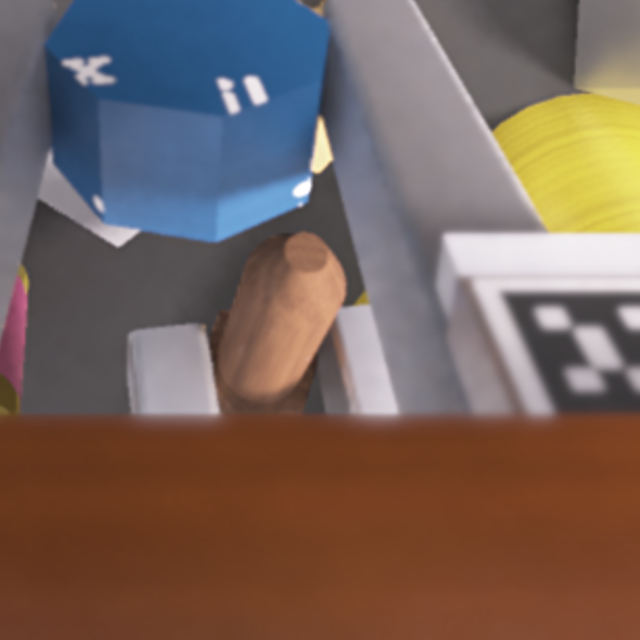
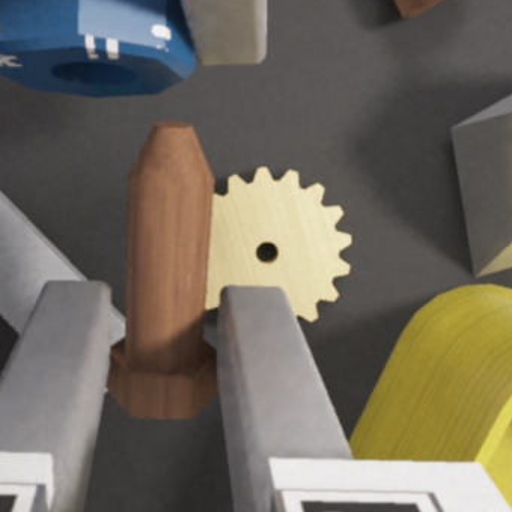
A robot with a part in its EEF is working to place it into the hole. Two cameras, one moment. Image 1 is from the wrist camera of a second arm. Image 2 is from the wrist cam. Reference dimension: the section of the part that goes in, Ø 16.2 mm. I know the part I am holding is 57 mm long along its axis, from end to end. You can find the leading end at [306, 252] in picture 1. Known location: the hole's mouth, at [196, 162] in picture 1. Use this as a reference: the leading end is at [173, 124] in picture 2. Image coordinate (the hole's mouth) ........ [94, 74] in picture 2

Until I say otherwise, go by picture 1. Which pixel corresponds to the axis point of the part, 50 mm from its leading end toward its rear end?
[257, 366]

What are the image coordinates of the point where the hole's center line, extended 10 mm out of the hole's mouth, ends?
[195, 213]

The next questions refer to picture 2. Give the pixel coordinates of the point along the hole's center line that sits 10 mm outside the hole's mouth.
[93, 127]

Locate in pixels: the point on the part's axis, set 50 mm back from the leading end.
[163, 365]

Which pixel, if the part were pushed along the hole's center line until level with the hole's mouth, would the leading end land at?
[174, 62]

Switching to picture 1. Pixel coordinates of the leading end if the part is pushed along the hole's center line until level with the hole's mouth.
[313, 196]

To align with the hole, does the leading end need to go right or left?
left

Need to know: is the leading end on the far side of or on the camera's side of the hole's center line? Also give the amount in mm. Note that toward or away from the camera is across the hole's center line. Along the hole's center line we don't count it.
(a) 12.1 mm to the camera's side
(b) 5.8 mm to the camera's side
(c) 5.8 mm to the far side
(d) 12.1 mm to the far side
b

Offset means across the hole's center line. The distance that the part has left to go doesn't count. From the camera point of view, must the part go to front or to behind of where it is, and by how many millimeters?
To behind, 5.8 mm

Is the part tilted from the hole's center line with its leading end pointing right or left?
right

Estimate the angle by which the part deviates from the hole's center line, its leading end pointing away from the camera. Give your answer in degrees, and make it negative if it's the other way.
-20

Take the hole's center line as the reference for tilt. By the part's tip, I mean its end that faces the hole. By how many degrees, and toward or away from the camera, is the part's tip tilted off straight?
20 degrees, toward the camera.

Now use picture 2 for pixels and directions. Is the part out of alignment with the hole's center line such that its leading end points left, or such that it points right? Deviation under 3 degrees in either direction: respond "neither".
neither

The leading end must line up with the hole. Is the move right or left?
left

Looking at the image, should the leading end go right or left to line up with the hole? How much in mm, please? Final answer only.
left, 14.7 mm
